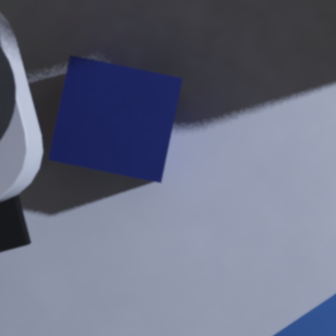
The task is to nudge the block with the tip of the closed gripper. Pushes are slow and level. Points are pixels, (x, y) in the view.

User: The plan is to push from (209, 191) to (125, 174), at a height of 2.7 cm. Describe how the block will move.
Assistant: It slides, and turns clockwise by about 30° (seen from above).
